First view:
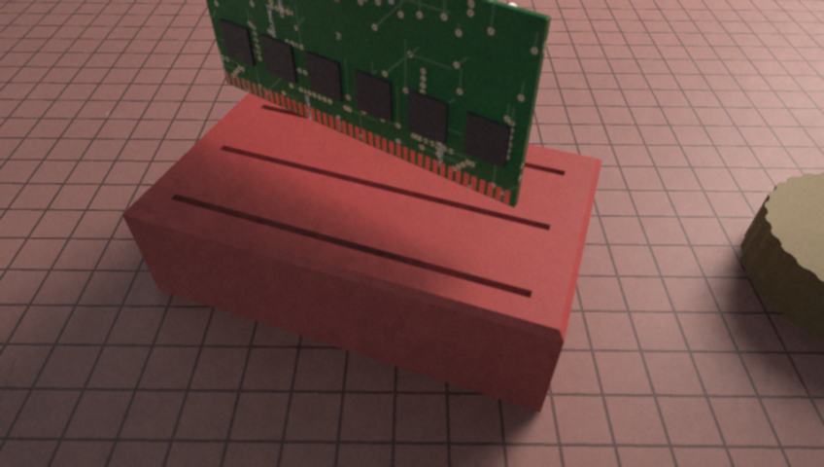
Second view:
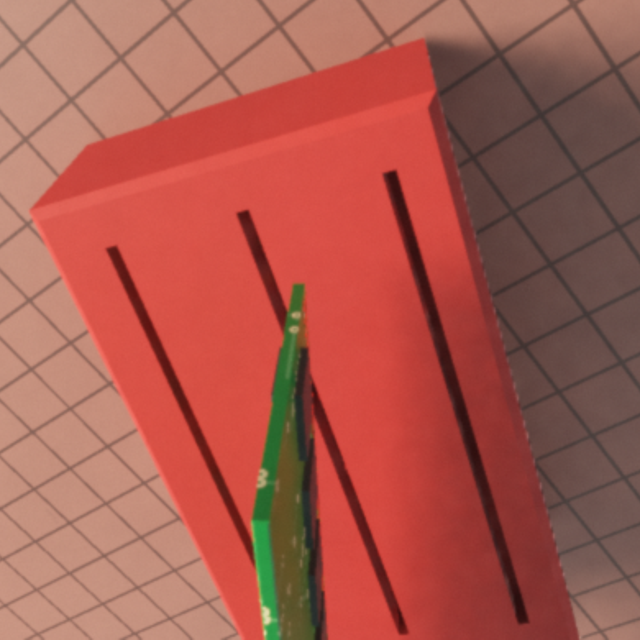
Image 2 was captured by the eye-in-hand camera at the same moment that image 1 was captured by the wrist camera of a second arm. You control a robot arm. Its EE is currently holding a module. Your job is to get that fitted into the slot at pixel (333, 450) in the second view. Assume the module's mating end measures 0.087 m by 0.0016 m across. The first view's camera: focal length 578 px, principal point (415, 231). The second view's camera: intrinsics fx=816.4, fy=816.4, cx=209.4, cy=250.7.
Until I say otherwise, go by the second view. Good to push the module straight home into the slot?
No. Roll the module 14° counterclockwise, as seen from its back end. Shift the module 2 mm right and 7 mm toward the camera. Then slide it straight in.
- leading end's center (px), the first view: (355, 137)
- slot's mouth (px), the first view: (373, 184)
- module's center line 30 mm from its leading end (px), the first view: (345, 17)
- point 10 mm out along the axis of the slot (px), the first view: (372, 152)
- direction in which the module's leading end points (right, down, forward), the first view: [-0.01, 0.70, 0.71]
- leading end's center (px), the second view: (315, 528)
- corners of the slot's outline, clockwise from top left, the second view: (239, 223), (252, 220), (407, 627), (396, 628)
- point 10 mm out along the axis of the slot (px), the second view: (330, 495)
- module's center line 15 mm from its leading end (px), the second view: (309, 610)
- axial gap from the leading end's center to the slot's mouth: 10 mm
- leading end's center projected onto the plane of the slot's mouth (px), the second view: (319, 483)
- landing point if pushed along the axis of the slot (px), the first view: (357, 168)
